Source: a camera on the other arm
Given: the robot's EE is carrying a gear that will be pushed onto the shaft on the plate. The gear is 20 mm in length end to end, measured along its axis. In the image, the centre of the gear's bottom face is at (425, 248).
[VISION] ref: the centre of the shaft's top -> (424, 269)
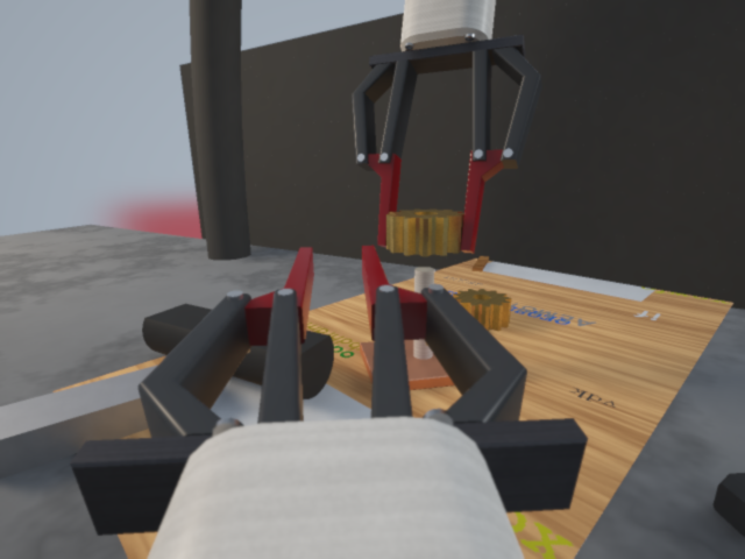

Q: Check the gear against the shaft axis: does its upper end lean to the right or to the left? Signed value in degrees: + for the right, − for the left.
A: 0
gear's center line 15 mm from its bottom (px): (425, 222)
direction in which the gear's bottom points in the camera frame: [0.03, 0.96, 0.27]
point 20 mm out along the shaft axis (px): (425, 235)
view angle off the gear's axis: 78 deg
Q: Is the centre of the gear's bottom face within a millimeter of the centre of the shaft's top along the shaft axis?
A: no
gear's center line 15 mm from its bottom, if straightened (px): (425, 222)
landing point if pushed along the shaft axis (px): (424, 269)
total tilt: 0 deg
